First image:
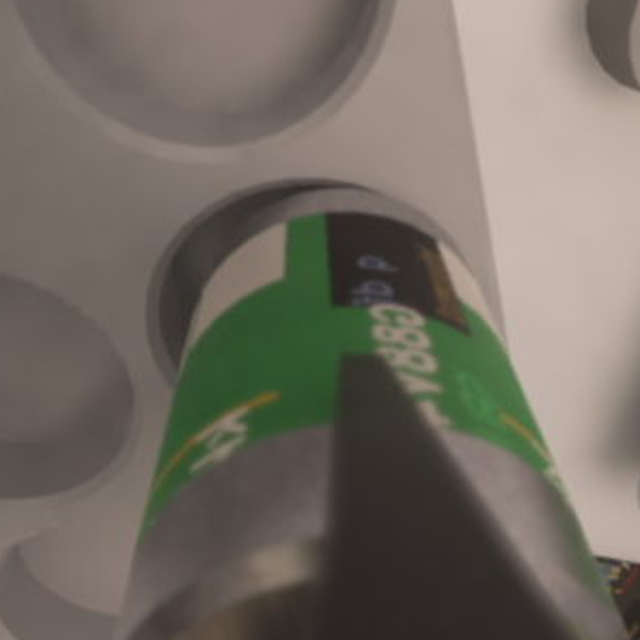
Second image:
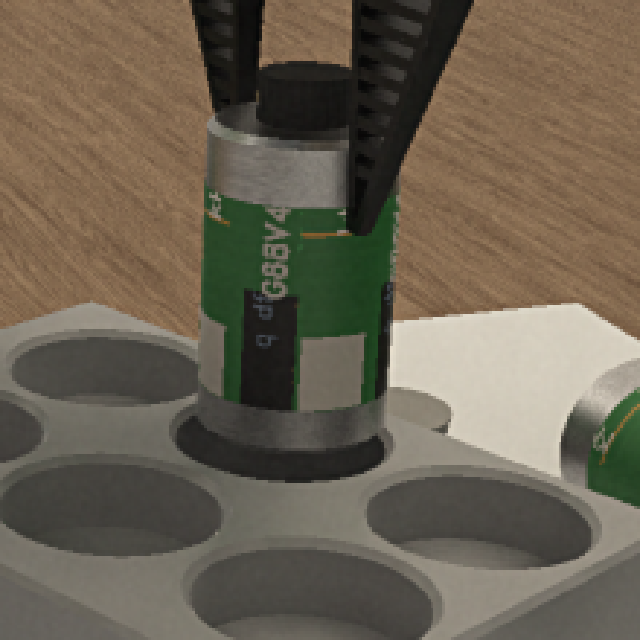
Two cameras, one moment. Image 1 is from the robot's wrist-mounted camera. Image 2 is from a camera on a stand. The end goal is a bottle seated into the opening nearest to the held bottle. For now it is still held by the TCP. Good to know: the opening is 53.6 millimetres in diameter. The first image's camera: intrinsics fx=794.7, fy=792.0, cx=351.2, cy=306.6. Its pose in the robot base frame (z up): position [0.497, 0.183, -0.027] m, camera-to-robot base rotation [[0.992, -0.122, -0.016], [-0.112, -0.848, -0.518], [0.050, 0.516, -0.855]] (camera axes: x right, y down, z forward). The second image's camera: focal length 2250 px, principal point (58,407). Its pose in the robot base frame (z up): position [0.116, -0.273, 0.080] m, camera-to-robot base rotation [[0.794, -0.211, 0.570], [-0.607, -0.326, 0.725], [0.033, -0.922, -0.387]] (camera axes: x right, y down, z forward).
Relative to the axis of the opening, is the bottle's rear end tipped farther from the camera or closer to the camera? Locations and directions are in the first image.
Closer
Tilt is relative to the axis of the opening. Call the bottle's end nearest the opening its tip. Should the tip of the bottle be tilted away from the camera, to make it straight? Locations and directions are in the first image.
No
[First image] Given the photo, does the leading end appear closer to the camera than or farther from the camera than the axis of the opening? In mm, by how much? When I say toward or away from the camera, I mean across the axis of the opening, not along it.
Closer, 3 mm
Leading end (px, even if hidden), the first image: (338,315)
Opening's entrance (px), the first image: (308,328)
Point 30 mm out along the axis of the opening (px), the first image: (309,438)
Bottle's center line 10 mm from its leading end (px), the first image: (341,344)
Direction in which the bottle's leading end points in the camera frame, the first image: [-0.05, -0.47, 0.88]
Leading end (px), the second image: (290,422)
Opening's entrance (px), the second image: (280,435)
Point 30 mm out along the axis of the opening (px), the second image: (289,325)
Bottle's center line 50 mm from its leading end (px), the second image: (299,235)
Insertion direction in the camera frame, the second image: [-0.03, 0.92, 0.39]
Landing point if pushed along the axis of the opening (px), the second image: (289,427)
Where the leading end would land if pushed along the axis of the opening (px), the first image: (338,311)
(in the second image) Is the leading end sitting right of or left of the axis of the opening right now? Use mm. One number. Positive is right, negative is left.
2
